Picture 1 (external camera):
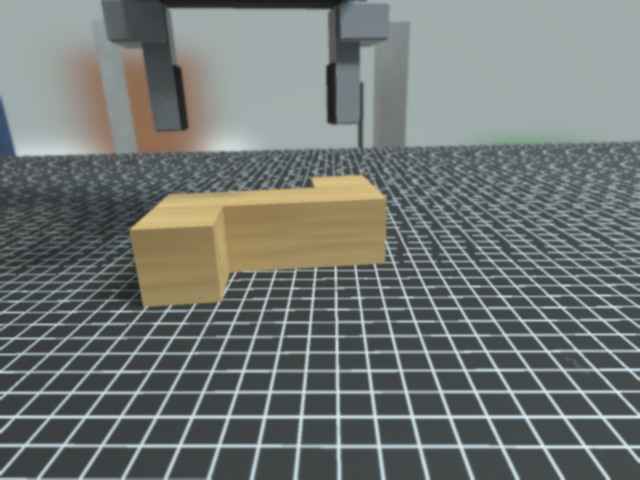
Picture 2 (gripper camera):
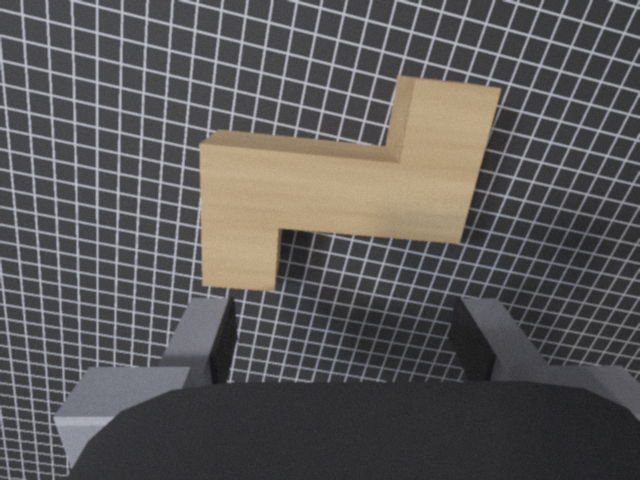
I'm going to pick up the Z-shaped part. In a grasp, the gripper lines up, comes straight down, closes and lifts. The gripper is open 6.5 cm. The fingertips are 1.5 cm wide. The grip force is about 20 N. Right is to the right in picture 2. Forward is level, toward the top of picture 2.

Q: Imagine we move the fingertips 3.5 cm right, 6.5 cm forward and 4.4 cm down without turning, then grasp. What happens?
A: It's held firmly, and lifts cleanly.

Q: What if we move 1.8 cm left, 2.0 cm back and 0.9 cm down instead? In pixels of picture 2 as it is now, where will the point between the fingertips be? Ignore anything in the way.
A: (288, 350)

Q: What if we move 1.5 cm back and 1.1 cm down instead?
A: (340, 334)

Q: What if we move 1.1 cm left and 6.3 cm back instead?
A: (310, 460)

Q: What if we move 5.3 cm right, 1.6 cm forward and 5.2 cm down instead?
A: (466, 207)

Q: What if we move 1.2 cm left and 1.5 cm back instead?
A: (304, 358)

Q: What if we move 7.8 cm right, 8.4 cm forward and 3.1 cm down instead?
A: (611, 12)

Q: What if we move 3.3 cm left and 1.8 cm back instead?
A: (238, 366)
